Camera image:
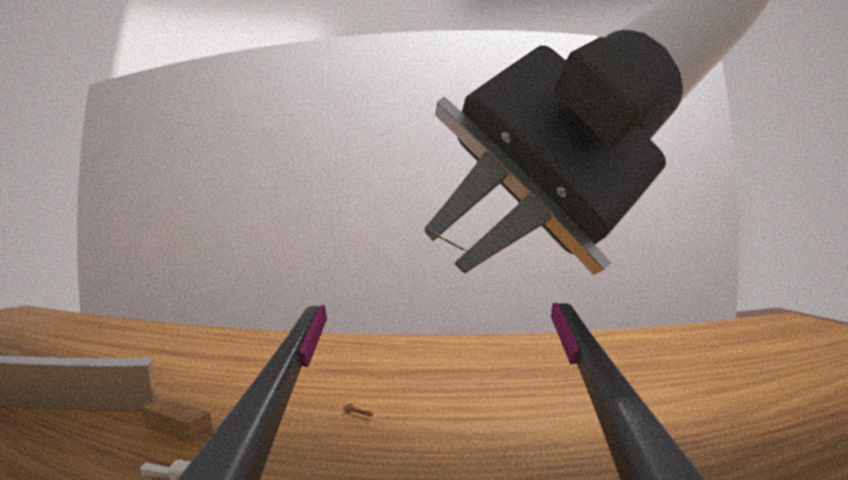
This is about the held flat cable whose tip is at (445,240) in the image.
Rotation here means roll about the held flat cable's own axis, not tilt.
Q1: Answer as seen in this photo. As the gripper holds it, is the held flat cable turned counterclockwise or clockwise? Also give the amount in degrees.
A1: 18.4° counterclockwise
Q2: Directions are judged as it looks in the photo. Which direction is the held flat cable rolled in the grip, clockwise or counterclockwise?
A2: Counterclockwise
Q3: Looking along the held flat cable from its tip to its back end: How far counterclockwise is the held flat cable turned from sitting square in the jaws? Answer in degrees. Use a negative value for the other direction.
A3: 18.4
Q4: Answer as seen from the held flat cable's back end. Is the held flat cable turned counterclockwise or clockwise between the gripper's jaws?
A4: Clockwise
